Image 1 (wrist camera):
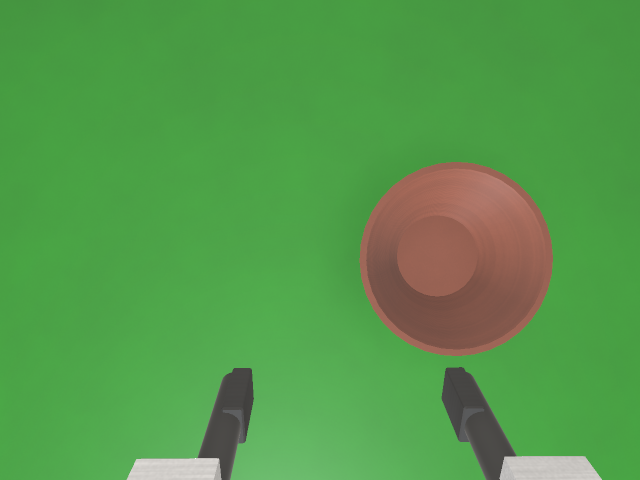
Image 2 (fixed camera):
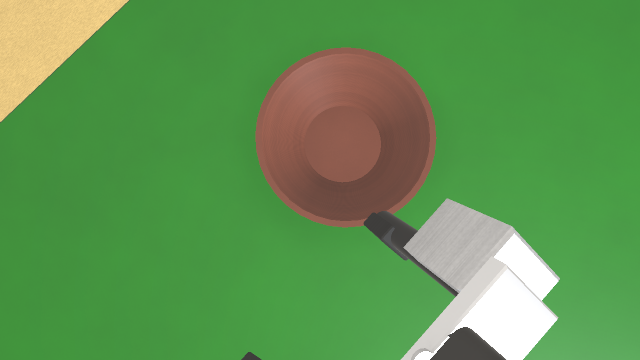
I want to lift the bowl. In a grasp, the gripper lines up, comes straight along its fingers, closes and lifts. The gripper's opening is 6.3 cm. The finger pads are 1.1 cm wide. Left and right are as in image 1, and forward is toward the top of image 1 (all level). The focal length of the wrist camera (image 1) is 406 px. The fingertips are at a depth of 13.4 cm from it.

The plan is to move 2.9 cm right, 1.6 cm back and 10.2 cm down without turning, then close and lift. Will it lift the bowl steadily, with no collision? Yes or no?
No

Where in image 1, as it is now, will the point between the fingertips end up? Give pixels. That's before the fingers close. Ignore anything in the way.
(383, 347)
